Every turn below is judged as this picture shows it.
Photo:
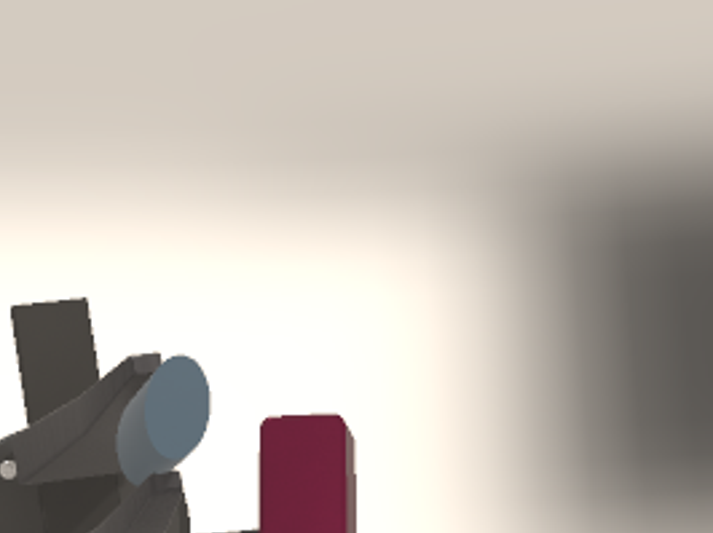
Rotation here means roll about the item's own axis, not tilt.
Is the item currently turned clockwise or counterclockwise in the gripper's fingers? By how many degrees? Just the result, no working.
Clockwise, 15°
